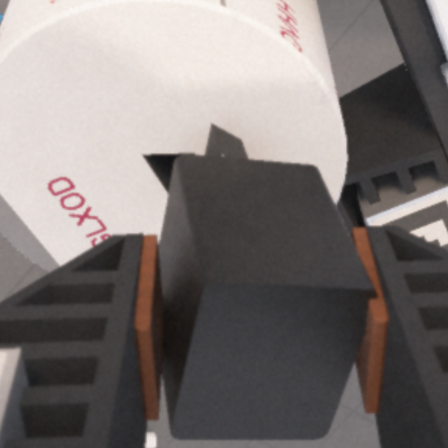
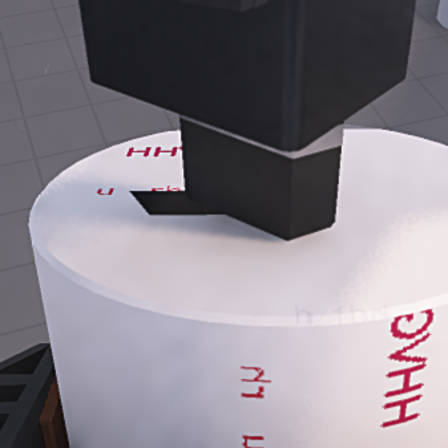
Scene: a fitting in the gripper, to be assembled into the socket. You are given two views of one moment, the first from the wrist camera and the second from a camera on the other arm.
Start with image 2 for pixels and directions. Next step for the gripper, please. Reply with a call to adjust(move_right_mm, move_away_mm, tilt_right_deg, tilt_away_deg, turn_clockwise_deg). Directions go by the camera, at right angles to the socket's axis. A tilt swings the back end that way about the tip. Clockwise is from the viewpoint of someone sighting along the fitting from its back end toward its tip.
adjust(-3.0, 4.8, 0, 10, -37)
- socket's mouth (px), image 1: (196, 197)
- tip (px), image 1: (215, 175)
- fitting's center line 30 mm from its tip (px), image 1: (256, 317)
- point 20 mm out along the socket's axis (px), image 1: (194, 295)
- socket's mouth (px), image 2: (220, 202)
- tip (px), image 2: (249, 209)
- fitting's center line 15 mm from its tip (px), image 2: (248, 65)
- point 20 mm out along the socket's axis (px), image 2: (213, 2)
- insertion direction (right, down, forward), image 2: [0.01, 0.85, 0.52]
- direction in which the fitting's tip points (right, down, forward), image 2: [0.00, 0.75, 0.66]
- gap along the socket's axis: 1.1 mm
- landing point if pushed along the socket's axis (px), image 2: (249, 219)
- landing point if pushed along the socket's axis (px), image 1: (215, 170)

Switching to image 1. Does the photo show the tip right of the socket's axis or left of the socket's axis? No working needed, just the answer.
right

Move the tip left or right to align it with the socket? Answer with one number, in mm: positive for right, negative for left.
-2.8

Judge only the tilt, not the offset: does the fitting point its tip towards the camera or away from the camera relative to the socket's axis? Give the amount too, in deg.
away, 4.8°

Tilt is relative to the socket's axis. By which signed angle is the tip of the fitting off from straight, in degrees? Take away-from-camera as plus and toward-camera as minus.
+4.8°
